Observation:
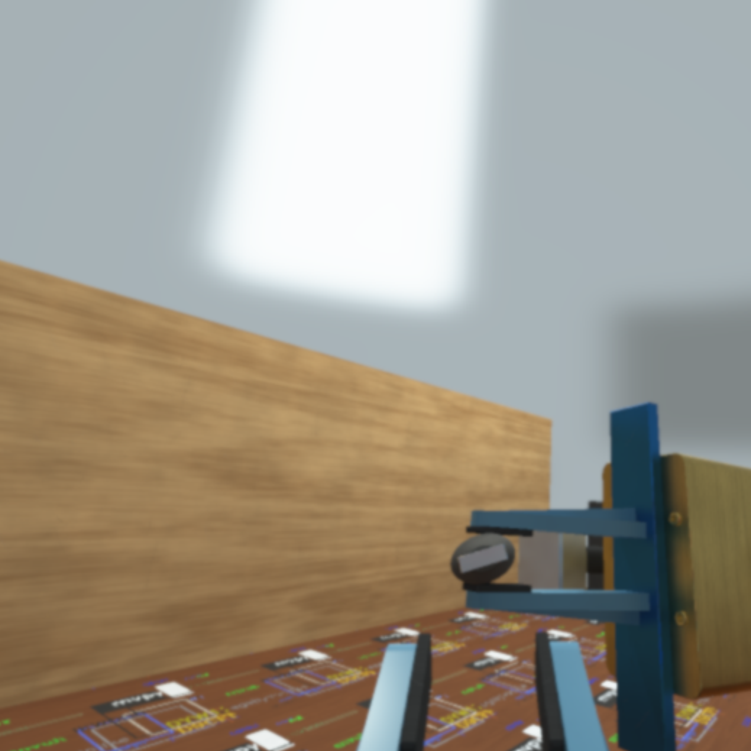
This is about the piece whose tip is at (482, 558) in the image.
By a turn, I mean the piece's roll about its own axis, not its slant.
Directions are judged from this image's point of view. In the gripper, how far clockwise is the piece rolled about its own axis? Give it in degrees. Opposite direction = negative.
-19

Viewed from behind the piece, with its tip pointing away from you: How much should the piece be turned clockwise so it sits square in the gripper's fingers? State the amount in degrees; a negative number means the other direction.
-19

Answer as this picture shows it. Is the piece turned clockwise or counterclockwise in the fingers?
Counterclockwise

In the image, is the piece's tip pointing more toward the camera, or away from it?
Toward

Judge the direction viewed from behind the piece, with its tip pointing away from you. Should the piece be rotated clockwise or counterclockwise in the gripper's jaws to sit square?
Counterclockwise
